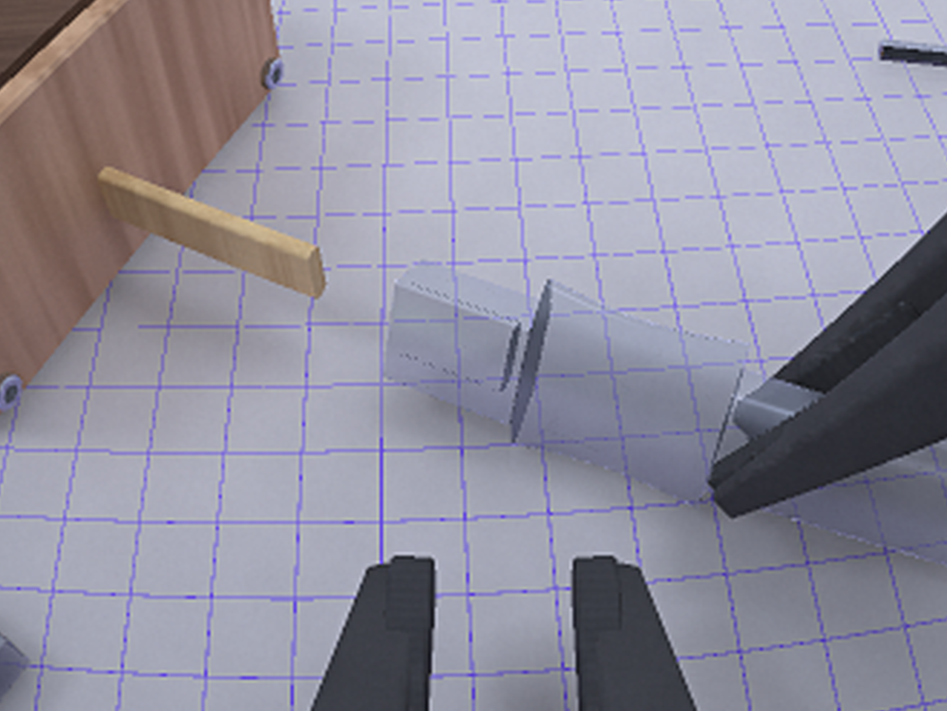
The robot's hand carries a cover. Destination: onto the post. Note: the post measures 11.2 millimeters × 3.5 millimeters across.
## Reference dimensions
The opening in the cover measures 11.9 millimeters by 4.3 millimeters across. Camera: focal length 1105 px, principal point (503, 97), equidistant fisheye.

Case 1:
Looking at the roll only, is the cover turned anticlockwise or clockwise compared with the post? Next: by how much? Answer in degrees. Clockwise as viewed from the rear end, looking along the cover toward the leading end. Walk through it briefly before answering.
Across its leading end, its midline runs from (395, 364) to (409, 269)
Matched to the post, that would run from (406, 349) to (397, 283)
So it's rolled about 25° clockwise
Answer: 25° clockwise
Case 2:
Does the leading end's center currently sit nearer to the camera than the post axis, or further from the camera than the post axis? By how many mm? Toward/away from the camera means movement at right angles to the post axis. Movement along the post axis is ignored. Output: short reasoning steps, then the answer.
Leading end at (402, 317), post at (317, 273)
Gap along the axis ≈ 14.9 mm
Pushed straight on, it lands at (321, 287)
Its miss has a component of 8.5 px further from the camera
Scale that way ≈ 2.47 px/mm
Offset = 8.5 / 2.47 = 3.4 mm
Answer: 3.4 mm further
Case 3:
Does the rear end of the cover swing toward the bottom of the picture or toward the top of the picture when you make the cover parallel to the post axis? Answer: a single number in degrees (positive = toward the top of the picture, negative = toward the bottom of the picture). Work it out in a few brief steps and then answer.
Leading end at (402, 317)
50 mm back along its center line: (704, 423)
If it were straight, that would be at (705, 421)
The difference has a component of 2.1 px toward the bottom of the picture
At about 6.71 px/mm, that's 2.1 / 6.71 = 0.3 mm
Its rear end leans asin(0.3 / 50) = 0° that way
Answer: 0
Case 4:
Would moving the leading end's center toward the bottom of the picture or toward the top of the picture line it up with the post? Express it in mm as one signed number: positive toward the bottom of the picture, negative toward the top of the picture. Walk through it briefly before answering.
Leading end at (402, 317), post at (317, 273)
Gap along the axis ≈ 14.9 mm
Pushed straight on, it lands at (321, 287)
Its miss has a component of 12.2 px toward the bottom of the picture
Scale that way ≈ 6.15 px/mm
Offset = 12.2 / 6.15 = 2.0 mm
Answer: -2.0
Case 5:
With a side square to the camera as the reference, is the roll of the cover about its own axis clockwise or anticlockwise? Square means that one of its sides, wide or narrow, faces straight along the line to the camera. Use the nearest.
anticlockwise
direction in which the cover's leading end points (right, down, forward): [-0.91, -0.27, 0.31]
